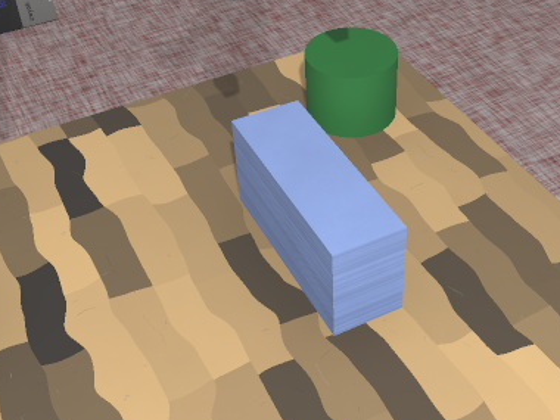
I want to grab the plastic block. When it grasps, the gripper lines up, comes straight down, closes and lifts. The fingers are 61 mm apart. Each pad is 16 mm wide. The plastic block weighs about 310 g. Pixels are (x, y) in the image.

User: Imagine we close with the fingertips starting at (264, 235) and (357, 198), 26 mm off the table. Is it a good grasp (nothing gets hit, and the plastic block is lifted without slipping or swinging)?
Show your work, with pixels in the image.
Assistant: Way in: clear.
The fingers overlap it by 36 mm from their tips.
Width at the pads: 43 mm
Once gripped, the pads press on it head-on.
Weight: about 310 g
Center of mass: (314, 211), 3 mm horizontally from the middle of where it's gripped
The pads can hold that.
Answer: Yes.
